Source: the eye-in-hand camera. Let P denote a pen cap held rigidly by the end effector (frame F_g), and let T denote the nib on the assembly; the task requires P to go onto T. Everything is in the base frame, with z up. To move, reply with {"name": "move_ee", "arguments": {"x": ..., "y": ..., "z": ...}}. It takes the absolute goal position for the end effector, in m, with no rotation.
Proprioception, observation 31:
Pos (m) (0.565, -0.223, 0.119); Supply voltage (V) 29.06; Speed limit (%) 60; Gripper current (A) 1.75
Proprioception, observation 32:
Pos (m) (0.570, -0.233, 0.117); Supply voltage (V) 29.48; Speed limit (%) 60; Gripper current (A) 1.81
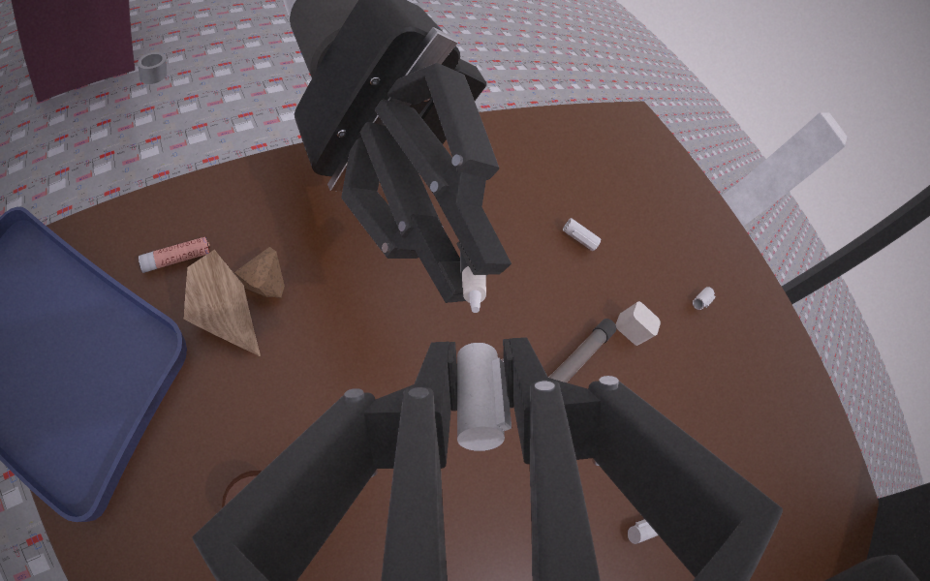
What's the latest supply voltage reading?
29.48 V
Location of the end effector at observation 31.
(0.565, -0.223, 0.119)
